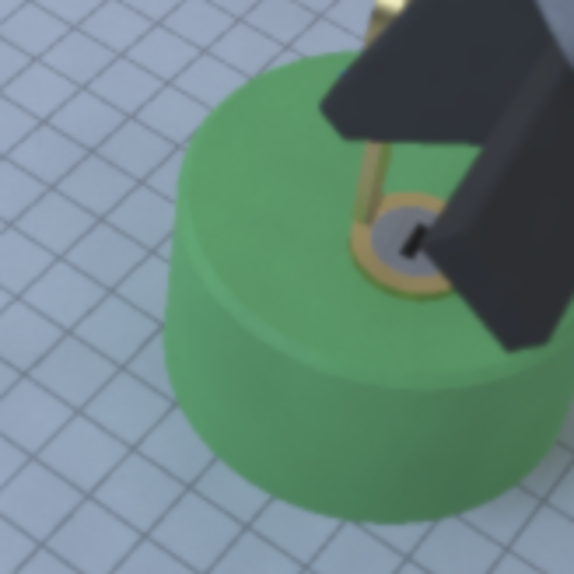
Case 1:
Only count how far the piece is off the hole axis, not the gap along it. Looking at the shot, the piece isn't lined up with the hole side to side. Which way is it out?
Left
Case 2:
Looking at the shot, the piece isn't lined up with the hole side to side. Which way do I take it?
Right
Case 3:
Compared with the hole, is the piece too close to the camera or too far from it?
Too close
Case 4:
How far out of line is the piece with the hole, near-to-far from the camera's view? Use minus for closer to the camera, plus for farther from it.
-2.9 mm
